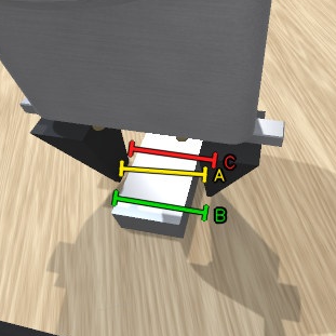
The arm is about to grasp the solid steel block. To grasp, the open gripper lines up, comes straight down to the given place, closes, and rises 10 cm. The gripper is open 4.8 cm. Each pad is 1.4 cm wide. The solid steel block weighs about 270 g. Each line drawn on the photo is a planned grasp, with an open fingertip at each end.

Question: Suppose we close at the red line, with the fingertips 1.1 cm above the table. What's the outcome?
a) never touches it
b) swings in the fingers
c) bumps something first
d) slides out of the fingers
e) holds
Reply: e
